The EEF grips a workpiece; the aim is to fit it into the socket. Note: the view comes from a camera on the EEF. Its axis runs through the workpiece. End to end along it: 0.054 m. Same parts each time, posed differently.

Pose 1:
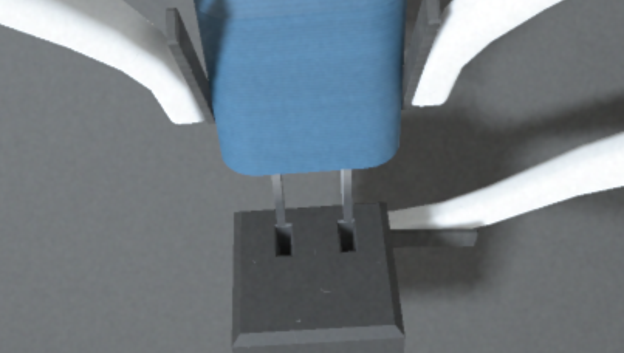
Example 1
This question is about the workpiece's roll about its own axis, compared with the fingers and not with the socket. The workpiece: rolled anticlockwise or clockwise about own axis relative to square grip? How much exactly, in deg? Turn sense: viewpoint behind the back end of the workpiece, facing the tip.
0°
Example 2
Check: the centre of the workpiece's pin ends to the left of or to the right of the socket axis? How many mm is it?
0 mm
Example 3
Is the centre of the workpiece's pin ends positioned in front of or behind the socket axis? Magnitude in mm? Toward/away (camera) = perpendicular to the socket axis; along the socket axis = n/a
0 mm

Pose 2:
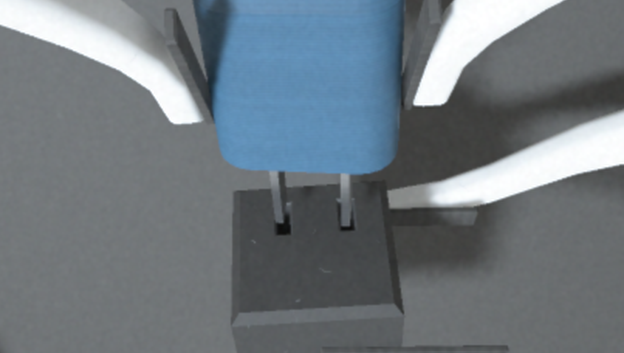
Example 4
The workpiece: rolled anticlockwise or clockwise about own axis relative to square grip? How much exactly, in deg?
clockwise, 9°
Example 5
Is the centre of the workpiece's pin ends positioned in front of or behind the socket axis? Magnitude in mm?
in front, 3 mm

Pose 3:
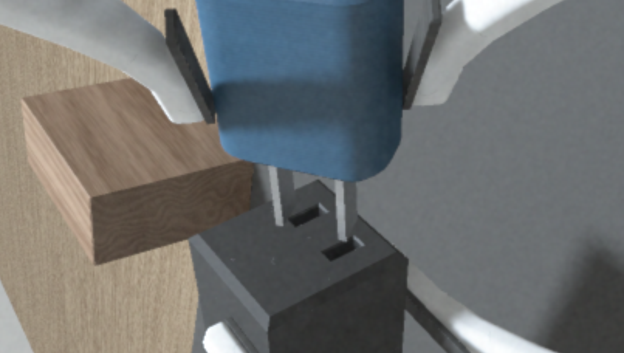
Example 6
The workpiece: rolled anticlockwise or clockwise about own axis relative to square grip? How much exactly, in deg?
clockwise, 25°
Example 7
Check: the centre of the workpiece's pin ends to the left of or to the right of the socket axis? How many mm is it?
left, 1 mm
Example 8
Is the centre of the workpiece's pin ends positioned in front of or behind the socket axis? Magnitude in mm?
in front, 9 mm

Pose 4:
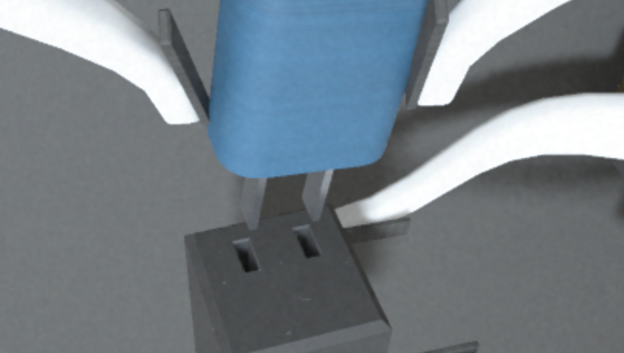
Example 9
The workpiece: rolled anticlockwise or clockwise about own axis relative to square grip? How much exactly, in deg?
anticlockwise, 17°
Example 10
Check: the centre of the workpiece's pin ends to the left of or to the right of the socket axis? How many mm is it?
0 mm
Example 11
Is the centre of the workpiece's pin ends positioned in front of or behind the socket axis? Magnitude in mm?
behind, 2 mm

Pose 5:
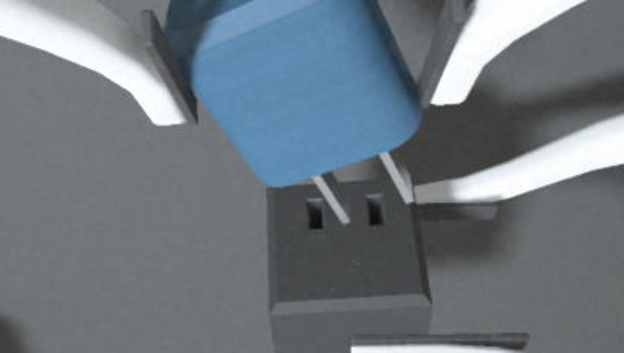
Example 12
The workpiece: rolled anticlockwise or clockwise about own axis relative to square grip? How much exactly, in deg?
0°
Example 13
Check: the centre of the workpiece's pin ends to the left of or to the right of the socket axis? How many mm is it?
right, 6 mm
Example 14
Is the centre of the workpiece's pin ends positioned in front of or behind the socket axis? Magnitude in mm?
in front, 9 mm

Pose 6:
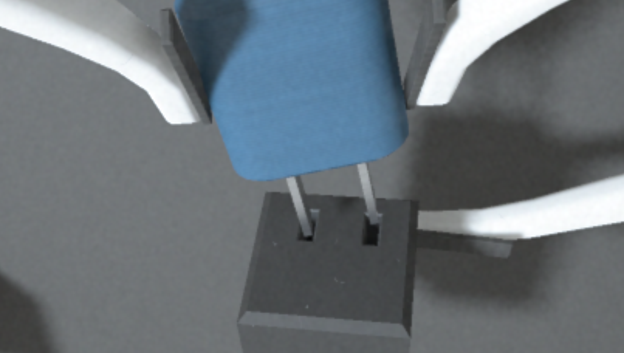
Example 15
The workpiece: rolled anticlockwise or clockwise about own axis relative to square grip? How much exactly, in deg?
0°
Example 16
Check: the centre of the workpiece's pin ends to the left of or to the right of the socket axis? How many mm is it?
0 mm
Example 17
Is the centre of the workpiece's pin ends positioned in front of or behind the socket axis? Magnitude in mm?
in front, 3 mm

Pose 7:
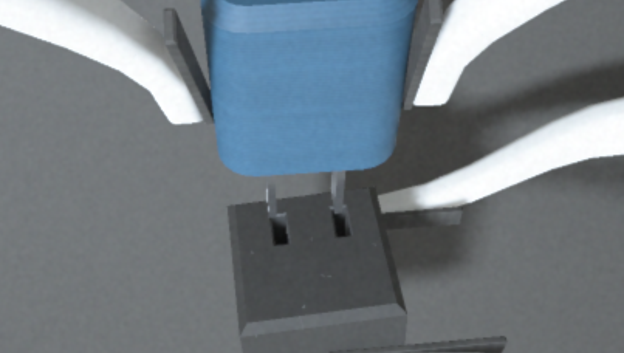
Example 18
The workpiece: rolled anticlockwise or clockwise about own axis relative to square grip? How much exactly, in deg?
anticlockwise, 2°
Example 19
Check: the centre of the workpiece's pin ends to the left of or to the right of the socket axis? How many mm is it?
left, 1 mm
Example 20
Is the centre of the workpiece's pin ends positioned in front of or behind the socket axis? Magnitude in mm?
in front, 2 mm

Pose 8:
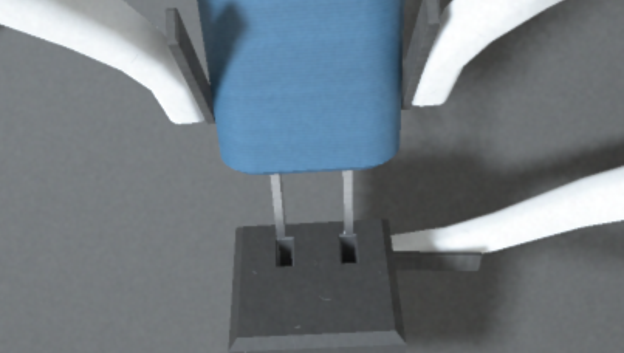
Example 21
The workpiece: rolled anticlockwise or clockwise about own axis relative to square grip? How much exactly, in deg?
clockwise, 1°
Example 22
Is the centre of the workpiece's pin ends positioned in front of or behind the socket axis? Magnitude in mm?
in front, 2 mm
